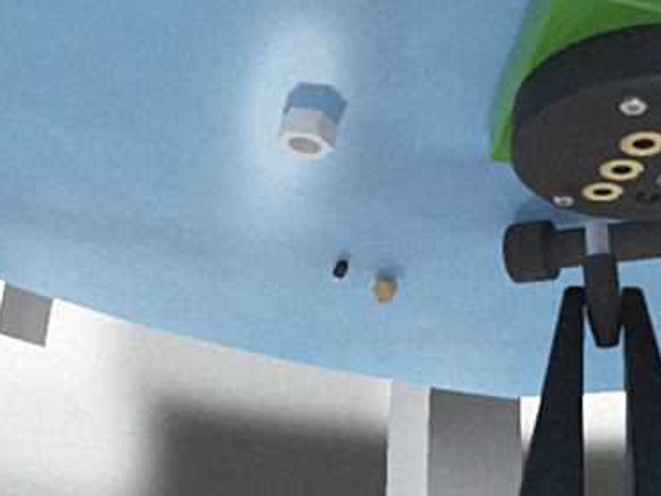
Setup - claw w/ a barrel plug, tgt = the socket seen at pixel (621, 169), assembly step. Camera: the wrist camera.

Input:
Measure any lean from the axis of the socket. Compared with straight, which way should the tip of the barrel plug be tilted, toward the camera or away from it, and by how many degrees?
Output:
Toward the camera, 8°
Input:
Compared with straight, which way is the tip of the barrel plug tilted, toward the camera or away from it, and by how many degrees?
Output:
Away from the camera, 8°
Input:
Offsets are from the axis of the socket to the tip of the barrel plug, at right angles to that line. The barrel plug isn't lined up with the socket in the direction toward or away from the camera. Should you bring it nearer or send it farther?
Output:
Farther
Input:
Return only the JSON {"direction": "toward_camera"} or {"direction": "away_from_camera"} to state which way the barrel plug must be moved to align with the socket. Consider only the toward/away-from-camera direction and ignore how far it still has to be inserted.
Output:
{"direction": "away_from_camera"}
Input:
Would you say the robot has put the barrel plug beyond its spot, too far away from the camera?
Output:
No
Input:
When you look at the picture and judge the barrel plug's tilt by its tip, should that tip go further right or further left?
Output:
The tip should go further right.
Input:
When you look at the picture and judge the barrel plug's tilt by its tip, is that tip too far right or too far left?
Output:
The tip is too far left.
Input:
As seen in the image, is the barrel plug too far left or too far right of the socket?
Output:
Too far left
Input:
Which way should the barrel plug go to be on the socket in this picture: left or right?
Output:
right
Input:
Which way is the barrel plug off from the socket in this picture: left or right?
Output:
left
